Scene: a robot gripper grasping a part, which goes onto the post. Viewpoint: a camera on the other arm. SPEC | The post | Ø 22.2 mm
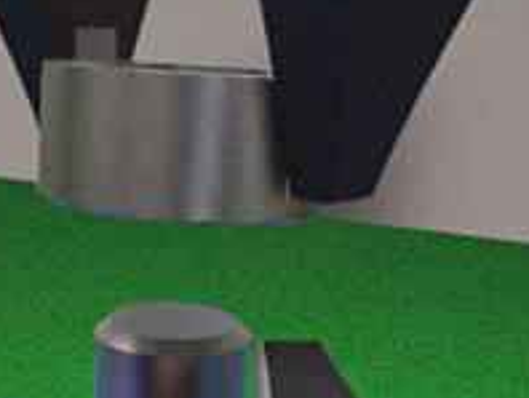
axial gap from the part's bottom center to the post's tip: 17.7 mm
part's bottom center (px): [182, 198]
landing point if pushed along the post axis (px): [178, 321]
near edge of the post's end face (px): [171, 338]
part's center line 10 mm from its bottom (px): [187, 125]
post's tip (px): [172, 319]
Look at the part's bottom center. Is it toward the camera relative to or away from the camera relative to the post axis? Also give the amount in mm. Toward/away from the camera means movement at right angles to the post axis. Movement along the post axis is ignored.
0.7 mm toward
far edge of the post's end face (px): [173, 302]
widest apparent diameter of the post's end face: 127 px
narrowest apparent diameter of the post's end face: 36 px
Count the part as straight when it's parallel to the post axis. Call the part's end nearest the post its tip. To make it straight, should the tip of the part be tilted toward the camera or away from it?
The tip should be tilted 2° away from the camera.
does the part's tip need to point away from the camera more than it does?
yes
